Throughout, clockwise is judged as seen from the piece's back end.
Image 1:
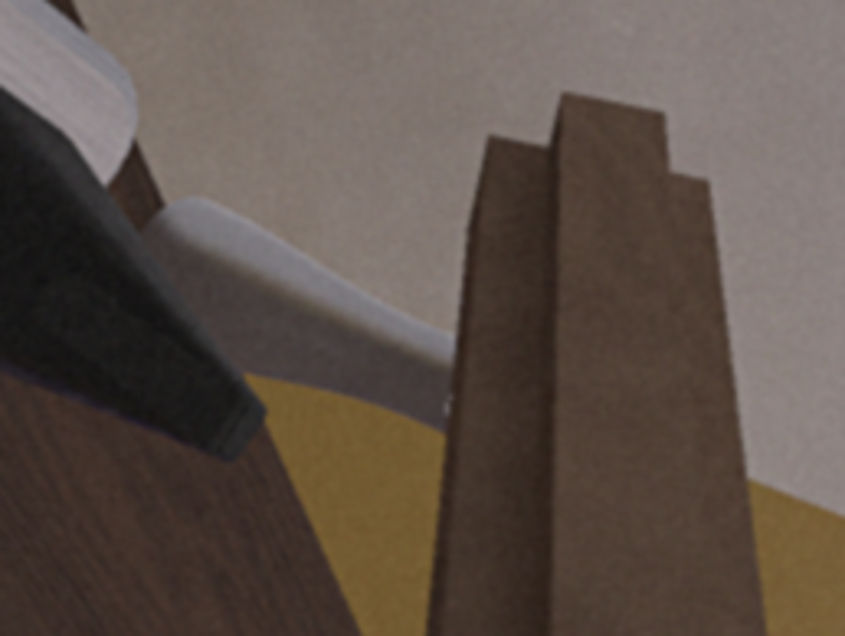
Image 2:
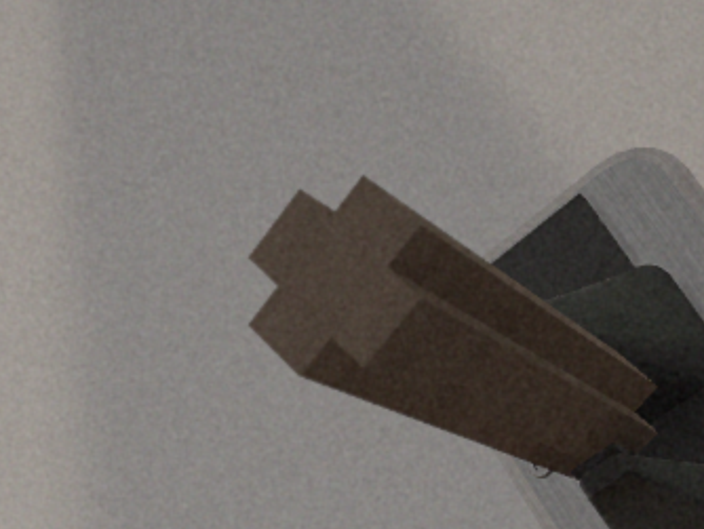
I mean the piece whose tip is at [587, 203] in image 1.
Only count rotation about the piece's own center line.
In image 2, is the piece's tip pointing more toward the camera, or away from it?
toward
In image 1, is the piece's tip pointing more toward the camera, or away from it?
away
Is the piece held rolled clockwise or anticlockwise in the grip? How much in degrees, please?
14° clockwise
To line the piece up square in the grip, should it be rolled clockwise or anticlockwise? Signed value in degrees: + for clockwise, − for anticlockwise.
-14
